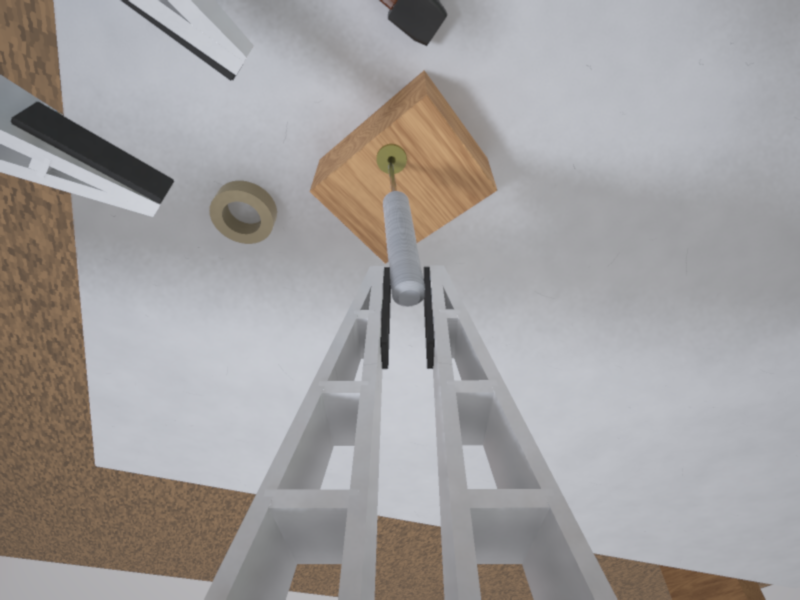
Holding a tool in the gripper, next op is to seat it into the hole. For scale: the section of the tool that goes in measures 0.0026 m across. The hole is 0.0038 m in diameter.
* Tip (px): (390, 162)
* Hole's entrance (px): (391, 160)
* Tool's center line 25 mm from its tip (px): (393, 187)
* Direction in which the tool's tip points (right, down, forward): [-0.08, -0.66, 0.75]
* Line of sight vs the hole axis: 25°
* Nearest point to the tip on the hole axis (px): (391, 160)
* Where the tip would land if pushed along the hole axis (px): (390, 162)
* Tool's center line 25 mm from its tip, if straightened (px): (388, 188)
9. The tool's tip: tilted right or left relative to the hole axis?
Left
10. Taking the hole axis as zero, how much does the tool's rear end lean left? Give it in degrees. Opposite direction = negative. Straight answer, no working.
-5
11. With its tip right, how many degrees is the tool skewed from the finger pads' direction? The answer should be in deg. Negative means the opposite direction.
-5
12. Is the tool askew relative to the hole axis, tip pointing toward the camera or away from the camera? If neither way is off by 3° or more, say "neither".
neither
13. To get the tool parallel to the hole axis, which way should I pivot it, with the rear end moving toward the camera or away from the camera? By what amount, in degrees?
1° away
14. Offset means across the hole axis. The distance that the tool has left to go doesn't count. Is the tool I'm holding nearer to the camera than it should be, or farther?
It's farther than it should be.
